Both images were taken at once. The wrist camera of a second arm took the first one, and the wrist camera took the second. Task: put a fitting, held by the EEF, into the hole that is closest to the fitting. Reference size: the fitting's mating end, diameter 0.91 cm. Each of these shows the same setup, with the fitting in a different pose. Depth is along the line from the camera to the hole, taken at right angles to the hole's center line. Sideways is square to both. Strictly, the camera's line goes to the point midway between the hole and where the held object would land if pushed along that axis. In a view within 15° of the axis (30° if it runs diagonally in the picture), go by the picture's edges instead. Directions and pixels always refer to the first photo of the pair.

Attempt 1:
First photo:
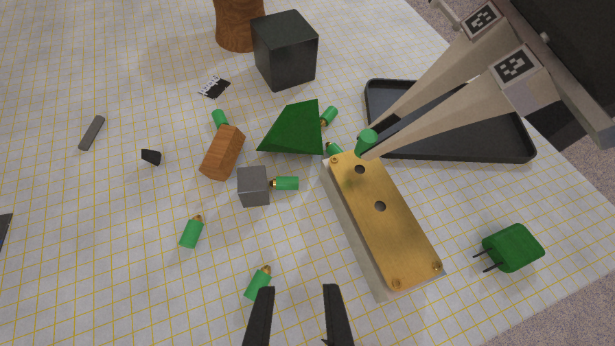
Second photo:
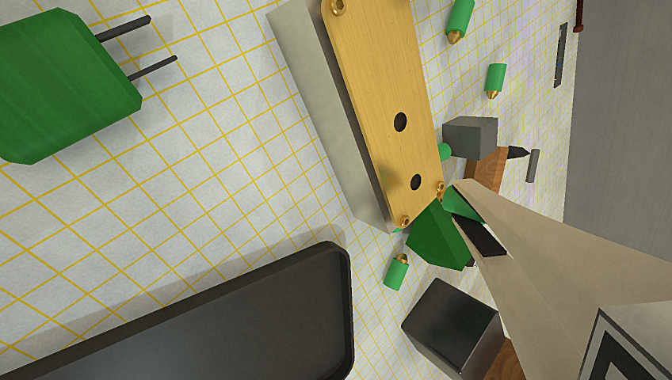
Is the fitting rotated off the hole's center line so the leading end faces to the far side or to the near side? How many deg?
0.0°
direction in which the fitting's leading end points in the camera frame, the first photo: [-0.05, 0.50, 0.86]

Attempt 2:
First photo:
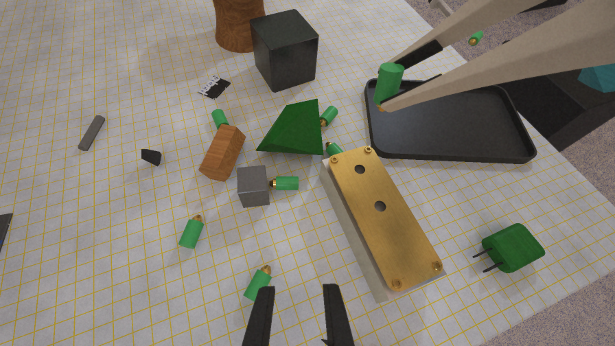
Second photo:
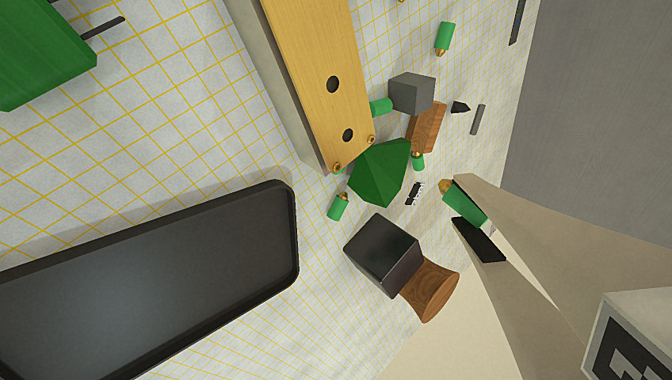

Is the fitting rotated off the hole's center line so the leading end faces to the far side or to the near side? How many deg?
near side, 12.9°
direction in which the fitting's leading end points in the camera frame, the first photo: [-0.01, 0.71, 0.70]

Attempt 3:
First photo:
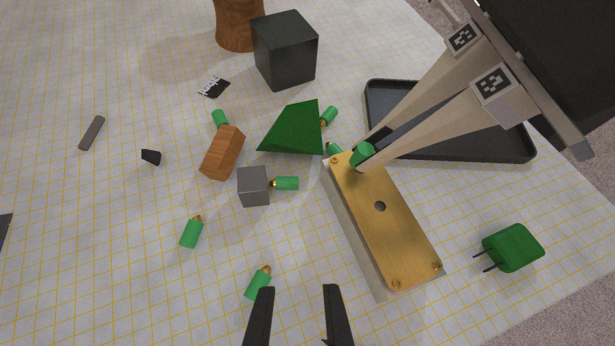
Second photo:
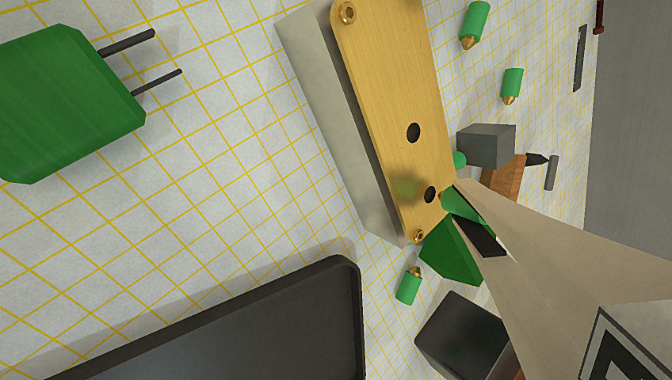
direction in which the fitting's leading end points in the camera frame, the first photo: [-0.18, 0.47, 0.87]

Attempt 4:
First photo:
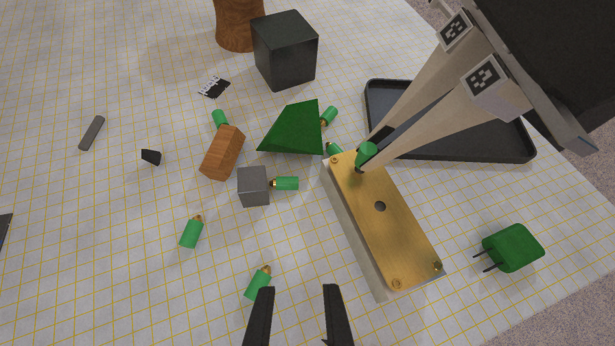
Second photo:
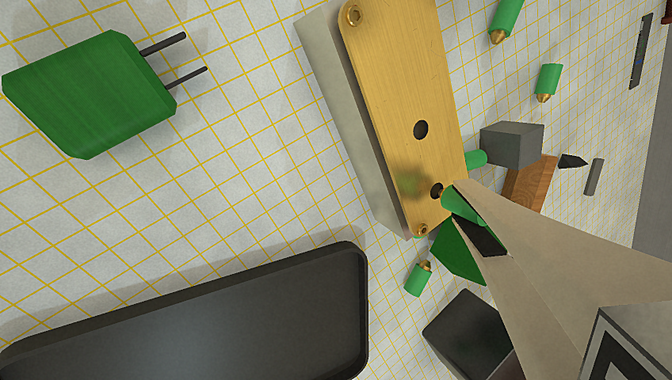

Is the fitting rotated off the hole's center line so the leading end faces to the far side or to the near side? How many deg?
near side, 0.5°
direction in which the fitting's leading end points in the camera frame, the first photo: [-0.05, 0.51, 0.86]

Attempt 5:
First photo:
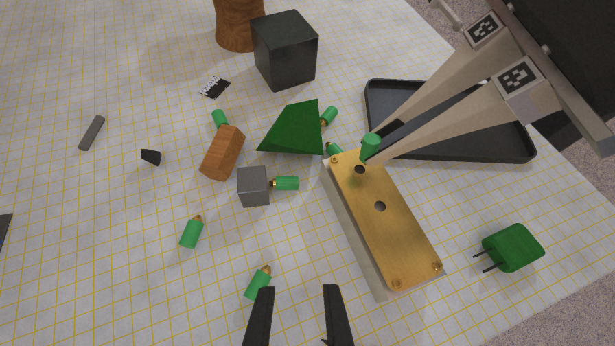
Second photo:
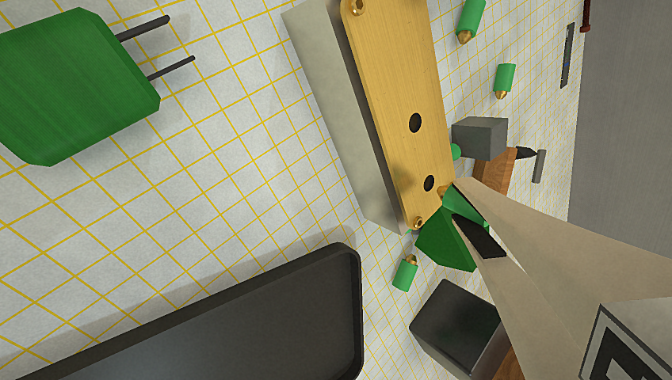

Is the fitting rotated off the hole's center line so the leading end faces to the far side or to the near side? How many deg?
near side, 8.8°
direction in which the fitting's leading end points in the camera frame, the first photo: [-0.01, 0.66, 0.75]
